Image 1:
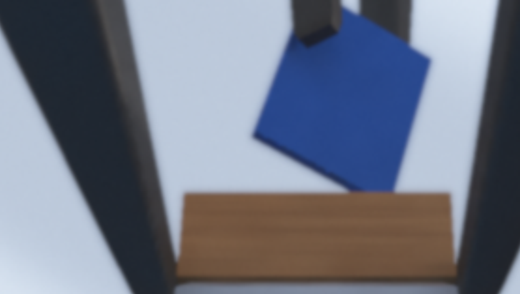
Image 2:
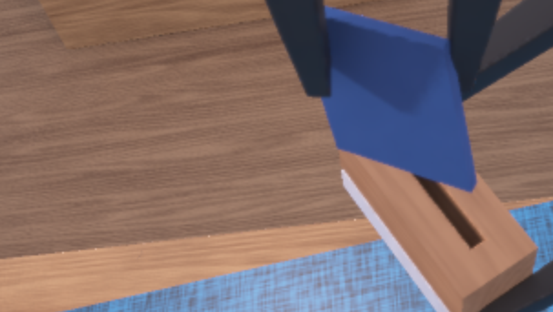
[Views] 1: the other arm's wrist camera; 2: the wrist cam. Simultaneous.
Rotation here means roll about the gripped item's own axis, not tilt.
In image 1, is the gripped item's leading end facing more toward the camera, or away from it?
toward
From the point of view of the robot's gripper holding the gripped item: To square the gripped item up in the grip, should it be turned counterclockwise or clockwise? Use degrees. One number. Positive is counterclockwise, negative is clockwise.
29
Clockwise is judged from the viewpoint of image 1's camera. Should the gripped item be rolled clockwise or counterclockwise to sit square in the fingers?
clockwise
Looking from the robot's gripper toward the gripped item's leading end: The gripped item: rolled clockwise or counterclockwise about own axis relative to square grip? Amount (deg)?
clockwise, 29°
